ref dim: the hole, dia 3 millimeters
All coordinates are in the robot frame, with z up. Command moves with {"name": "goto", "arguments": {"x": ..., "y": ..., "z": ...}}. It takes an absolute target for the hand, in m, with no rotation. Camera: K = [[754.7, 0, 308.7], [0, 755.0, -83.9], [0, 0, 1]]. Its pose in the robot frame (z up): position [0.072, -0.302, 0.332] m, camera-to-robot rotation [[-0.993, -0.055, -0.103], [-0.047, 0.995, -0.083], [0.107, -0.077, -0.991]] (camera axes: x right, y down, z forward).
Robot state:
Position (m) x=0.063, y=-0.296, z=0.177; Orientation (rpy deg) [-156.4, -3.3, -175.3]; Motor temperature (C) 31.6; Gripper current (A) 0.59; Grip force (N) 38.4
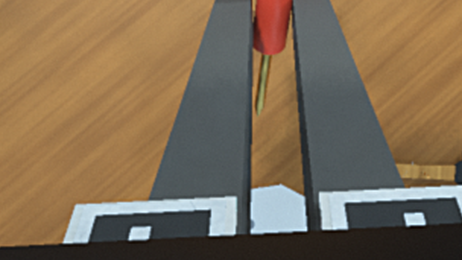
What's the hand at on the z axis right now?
0.177 m

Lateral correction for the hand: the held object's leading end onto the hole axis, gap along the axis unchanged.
{"name": "goto", "arguments": {"x": 0.063, "y": -0.292, "z": 0.183}}

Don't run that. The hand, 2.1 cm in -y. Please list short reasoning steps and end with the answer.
Now at x=0.063, y=-0.296, z=0.177
Move by x=0.000, y=-0.021, z=0.000
x: 0.063 + 0.000 = 0.063
y: -0.296 - 0.021 = -0.317
z: 0.177 + 0.000 = 0.177
So: {"name": "goto", "arguments": {"x": 0.063, "y": -0.317, "z": 0.177}}
